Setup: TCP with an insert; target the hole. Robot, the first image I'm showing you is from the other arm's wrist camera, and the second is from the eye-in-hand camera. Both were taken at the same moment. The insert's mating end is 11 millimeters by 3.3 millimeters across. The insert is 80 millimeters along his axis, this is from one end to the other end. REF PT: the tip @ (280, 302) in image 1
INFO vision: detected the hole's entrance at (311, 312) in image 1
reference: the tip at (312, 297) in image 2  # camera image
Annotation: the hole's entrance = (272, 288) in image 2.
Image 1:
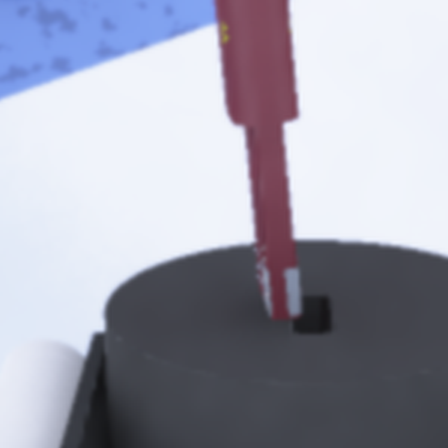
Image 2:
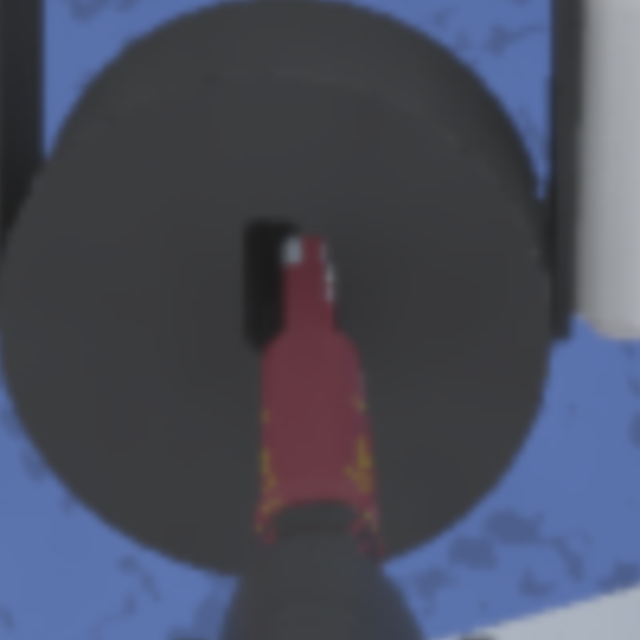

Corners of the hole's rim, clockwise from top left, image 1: (291, 294), (329, 293), (333, 332), (292, 333)
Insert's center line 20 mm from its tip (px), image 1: (262, 122)
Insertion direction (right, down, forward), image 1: [0.02, 0.98, 0.19]
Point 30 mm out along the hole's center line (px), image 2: (239, 455)
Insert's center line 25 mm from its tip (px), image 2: (318, 433)
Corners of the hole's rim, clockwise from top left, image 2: (245, 219), (298, 221), (299, 355), (247, 353)
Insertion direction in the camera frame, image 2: [0.08, -0.39, 0.92]
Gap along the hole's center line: 1.2 mm
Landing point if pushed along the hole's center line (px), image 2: (313, 291)
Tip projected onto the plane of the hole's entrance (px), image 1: (280, 312)

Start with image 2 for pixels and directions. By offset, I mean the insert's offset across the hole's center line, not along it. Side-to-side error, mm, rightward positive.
3.4 mm

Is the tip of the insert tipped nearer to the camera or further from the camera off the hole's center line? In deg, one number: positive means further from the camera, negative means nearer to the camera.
+1

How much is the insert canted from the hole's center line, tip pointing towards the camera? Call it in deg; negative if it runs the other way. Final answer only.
-1

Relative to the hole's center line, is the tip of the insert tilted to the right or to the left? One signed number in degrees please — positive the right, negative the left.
-4

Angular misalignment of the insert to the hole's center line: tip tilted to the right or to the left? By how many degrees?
4 degrees left

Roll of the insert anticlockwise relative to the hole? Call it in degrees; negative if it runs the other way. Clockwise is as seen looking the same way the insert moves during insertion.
+8

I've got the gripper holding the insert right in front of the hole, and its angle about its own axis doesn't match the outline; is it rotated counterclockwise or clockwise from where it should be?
It's rotated 8° counterclockwise from where it should be.
